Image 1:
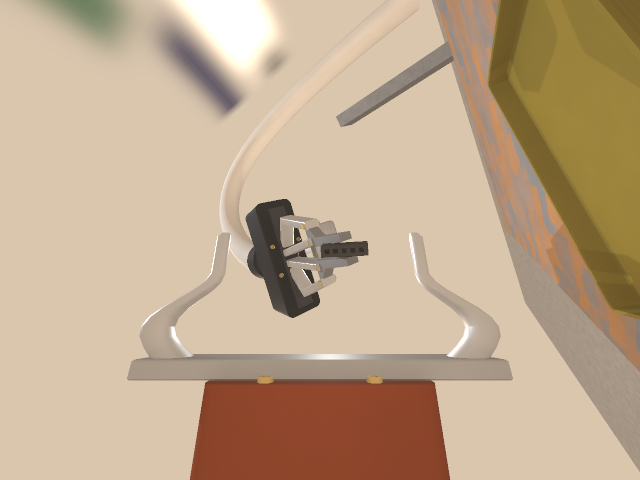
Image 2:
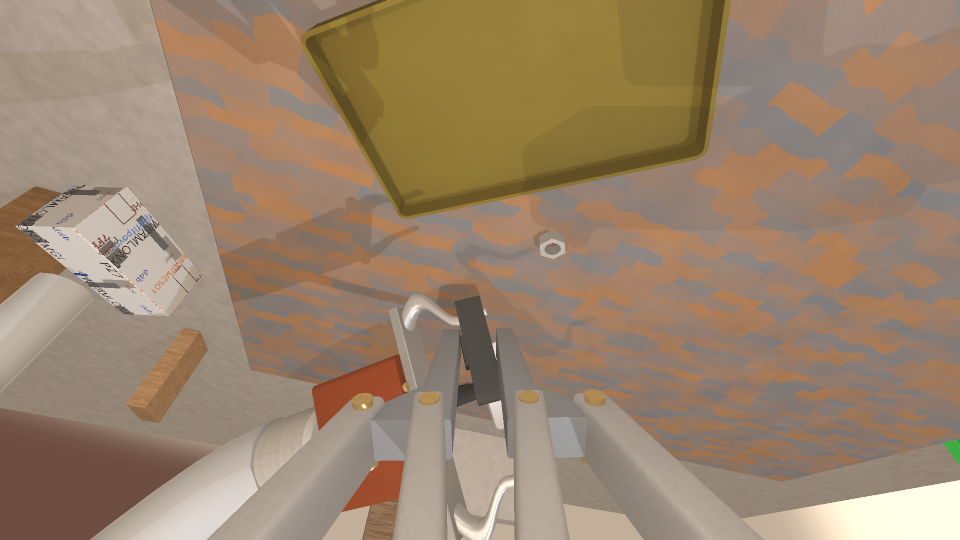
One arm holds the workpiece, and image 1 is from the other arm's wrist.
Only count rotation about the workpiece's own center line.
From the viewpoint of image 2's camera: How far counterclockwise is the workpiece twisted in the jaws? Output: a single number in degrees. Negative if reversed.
13
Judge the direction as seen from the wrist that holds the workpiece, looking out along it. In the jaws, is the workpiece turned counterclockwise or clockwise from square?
Counterclockwise
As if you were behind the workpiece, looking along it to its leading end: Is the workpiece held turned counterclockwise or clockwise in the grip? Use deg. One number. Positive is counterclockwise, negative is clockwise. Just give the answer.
13
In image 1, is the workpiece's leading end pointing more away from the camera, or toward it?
Toward
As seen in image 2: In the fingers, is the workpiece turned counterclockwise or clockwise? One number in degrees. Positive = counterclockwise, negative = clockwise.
13
